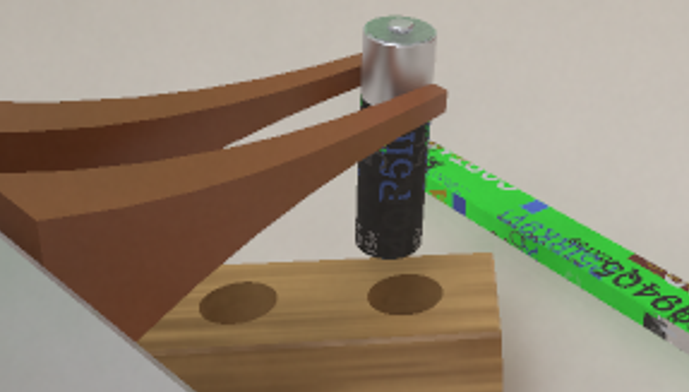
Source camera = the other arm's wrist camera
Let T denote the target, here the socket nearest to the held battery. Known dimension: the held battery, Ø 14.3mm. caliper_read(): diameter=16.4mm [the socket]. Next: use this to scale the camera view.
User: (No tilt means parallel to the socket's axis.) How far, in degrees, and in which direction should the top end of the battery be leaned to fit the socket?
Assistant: 5.9° to the left
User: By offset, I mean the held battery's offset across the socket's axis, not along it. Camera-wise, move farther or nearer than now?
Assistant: Nearer
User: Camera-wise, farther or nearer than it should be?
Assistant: Farther
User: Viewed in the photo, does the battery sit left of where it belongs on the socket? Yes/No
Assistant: Yes
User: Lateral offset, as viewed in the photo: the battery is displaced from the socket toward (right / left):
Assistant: Left
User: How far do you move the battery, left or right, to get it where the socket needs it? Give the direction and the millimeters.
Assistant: 2.9 mm right
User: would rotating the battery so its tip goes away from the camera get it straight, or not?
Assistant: no
